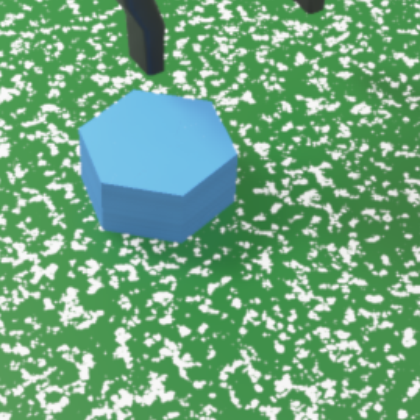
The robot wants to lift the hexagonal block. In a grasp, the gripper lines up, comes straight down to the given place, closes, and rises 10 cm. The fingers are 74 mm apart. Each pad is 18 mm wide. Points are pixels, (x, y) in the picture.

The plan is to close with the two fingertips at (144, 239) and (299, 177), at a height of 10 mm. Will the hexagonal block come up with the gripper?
No.
